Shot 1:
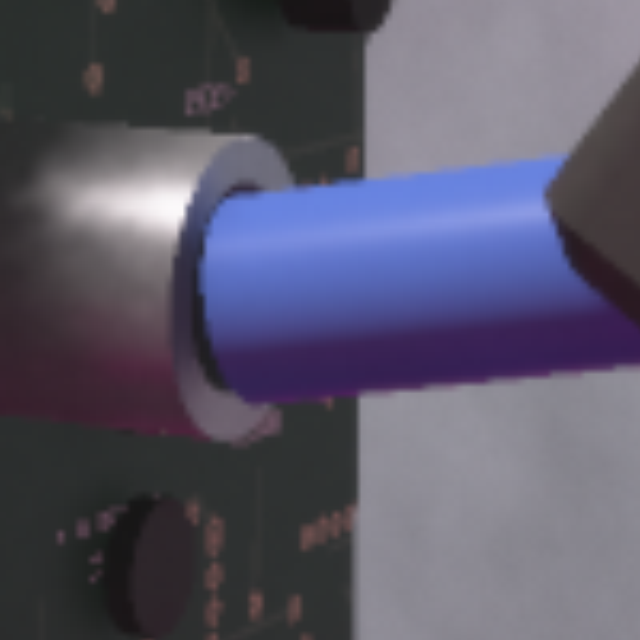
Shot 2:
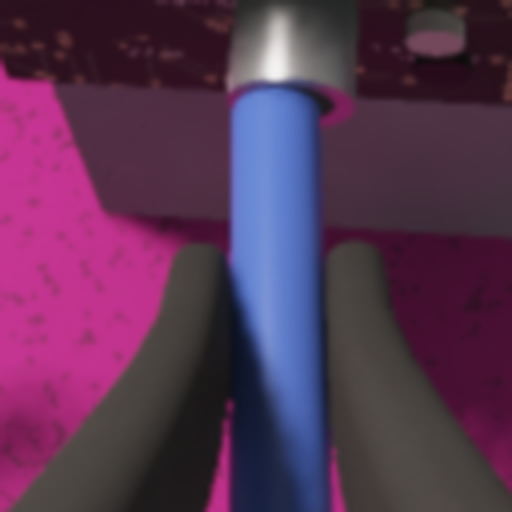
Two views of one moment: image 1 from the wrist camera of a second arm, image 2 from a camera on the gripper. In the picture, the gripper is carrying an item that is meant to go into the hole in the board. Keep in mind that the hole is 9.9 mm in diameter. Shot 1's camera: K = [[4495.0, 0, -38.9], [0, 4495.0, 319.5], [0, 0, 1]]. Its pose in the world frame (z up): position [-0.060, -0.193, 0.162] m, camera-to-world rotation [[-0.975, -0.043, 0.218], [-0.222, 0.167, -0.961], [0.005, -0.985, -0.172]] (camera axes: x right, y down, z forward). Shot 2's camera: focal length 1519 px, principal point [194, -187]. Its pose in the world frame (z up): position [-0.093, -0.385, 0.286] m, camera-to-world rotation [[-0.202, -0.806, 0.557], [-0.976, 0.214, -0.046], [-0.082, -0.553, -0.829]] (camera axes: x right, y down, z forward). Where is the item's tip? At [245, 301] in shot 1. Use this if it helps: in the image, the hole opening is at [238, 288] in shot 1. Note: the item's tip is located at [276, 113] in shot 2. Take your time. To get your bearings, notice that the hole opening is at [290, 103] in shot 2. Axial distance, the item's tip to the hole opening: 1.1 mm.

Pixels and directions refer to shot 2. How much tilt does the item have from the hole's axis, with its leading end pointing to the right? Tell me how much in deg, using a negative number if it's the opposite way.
-4

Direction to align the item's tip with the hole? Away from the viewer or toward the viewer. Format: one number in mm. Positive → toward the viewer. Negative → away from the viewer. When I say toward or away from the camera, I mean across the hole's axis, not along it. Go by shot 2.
0.4

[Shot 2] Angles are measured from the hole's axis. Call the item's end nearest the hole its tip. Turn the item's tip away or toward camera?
toward

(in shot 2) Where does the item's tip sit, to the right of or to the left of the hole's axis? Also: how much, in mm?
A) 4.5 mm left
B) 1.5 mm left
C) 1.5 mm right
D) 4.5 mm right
B

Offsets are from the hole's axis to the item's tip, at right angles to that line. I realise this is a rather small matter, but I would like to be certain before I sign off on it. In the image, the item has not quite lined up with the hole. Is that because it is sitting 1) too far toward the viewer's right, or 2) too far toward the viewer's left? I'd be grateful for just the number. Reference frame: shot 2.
2
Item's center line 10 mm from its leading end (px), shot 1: [449, 278]
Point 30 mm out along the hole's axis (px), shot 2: [273, 384]
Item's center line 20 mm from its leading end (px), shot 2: [278, 281]
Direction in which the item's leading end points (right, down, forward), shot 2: [0.03, -0.72, 0.69]
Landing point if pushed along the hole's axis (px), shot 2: [277, 104]
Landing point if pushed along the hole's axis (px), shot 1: [224, 298]

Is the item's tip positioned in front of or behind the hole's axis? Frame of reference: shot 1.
In front

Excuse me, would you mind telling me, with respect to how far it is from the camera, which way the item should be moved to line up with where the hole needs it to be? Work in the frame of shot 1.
Farther from the camera
